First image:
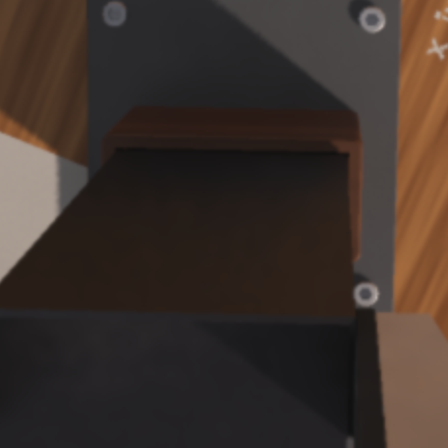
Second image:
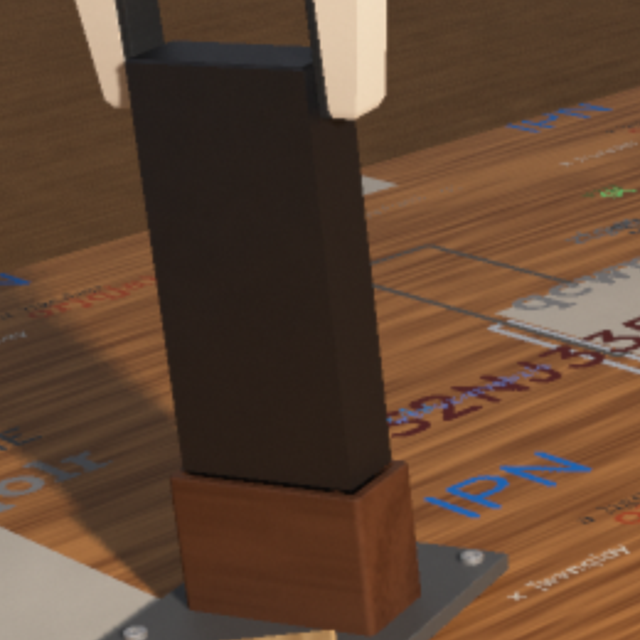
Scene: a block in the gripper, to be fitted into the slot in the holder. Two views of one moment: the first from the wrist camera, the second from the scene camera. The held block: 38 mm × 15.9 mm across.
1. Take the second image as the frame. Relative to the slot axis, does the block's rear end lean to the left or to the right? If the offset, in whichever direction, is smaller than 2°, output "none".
none

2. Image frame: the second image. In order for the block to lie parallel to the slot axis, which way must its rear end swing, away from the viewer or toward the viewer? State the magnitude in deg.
0°

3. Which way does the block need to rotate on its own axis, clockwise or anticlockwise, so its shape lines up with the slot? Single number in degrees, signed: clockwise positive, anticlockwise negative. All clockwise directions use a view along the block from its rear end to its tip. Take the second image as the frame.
0
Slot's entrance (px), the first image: (231,198)
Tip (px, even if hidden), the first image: (230,199)
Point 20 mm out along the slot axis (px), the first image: (220,230)
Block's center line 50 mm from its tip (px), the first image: (198,293)
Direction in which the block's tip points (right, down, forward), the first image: [0.01, -0.12, 0.99]
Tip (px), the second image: (287,468)
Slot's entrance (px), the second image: (288,469)
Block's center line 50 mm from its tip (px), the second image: (256,221)
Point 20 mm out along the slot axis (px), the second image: (276,372)
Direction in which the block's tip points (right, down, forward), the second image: [0.05, 0.91, 0.41]
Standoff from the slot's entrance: 0 mm
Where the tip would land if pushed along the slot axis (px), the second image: (287,469)
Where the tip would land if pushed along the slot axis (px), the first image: (230,199)
